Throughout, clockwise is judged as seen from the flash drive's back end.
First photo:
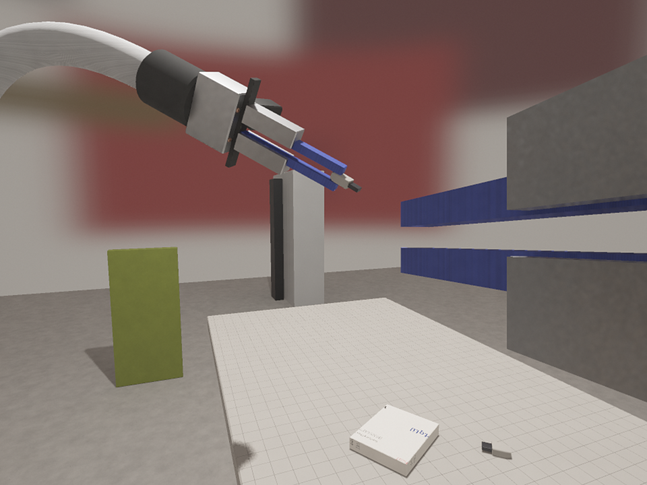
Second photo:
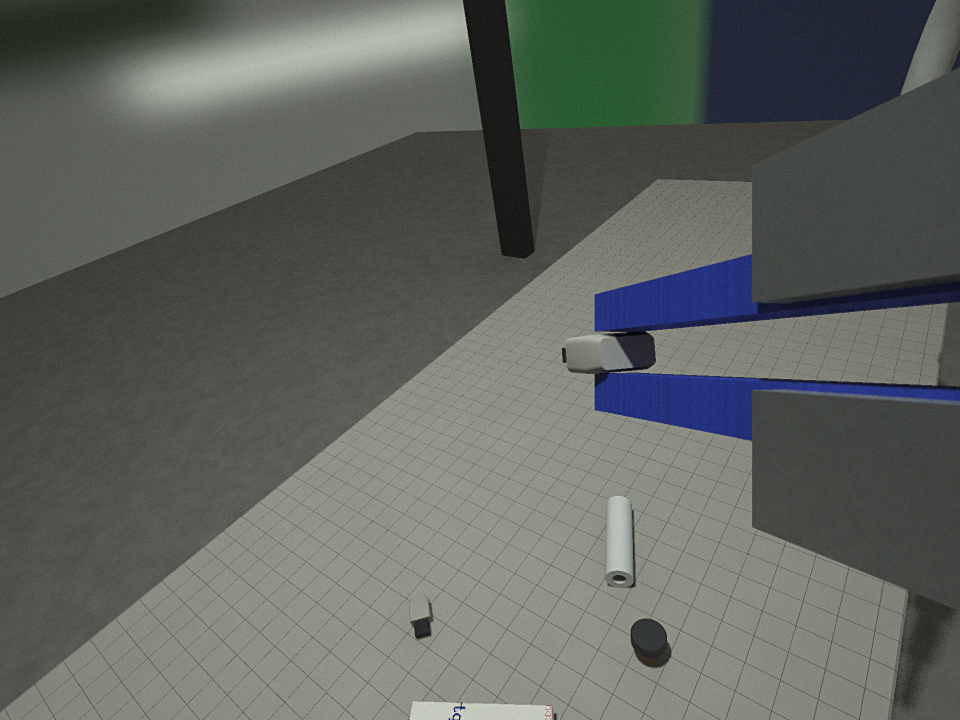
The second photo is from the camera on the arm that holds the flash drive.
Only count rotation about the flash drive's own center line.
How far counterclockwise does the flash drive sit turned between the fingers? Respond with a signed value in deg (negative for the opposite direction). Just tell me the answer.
+5
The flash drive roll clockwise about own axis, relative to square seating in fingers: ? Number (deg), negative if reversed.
-5
